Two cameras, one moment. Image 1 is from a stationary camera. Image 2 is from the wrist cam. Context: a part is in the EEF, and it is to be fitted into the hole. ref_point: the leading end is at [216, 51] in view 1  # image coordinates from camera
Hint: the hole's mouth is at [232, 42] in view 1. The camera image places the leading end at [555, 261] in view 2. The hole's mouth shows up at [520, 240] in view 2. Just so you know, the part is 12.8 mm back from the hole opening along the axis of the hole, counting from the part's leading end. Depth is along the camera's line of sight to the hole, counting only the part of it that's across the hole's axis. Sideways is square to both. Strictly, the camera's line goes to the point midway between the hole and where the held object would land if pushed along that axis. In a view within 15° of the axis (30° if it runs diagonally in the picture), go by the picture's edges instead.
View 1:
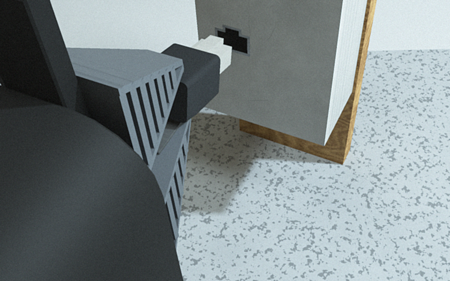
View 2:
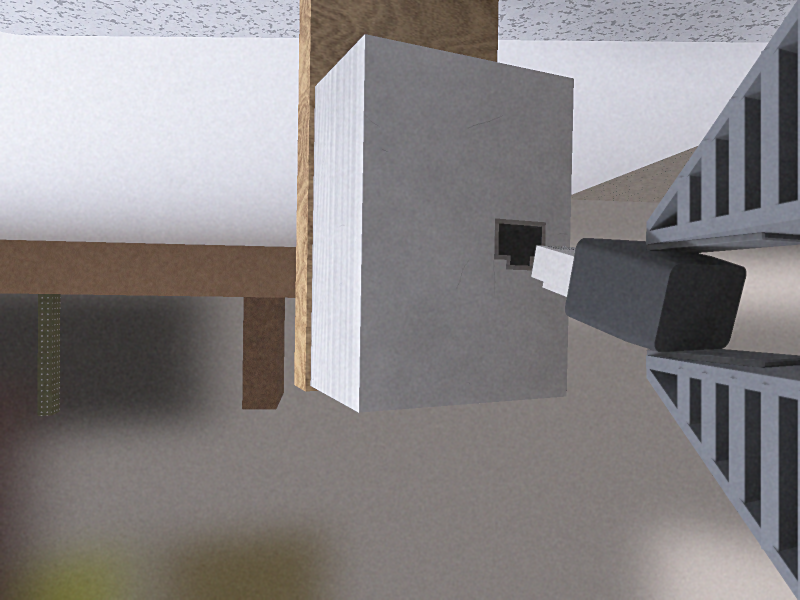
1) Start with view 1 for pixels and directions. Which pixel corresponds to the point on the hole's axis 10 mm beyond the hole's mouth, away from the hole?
[220, 58]
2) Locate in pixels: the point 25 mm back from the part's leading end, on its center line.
[180, 81]
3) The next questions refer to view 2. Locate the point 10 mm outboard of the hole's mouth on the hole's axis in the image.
[548, 237]
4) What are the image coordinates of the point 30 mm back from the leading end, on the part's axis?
[670, 298]
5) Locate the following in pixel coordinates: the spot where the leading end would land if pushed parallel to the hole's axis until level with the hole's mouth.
[518, 263]
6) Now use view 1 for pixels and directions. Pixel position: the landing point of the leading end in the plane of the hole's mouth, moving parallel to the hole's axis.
[232, 30]
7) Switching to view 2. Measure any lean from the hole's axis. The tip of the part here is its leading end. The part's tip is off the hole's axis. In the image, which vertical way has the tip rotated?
Up
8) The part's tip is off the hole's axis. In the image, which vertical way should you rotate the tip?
Down
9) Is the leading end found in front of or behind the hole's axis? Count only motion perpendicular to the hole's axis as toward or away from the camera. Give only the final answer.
In front
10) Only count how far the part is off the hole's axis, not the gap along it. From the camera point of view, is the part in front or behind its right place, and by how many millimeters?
In front, 1 mm
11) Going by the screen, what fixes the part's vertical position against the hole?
Bring it higher
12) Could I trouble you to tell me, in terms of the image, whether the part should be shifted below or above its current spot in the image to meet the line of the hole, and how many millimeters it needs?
Above, 5 mm
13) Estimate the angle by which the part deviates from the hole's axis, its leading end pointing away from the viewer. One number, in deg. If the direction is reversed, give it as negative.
2
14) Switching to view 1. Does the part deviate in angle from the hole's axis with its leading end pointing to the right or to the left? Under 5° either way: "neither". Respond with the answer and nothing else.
Right
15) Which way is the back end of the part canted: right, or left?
It's canted left.
